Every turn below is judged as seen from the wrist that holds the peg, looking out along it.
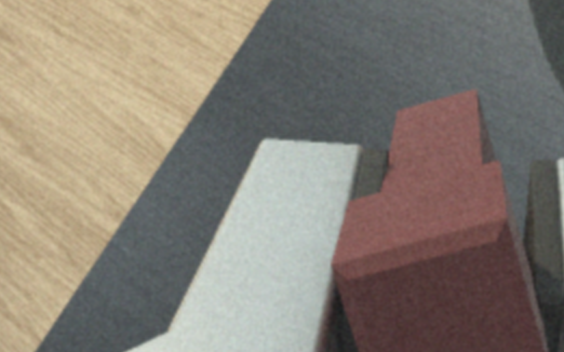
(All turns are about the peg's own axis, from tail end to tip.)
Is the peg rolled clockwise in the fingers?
No

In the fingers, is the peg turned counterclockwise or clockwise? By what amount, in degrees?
Counterclockwise, 19 degrees
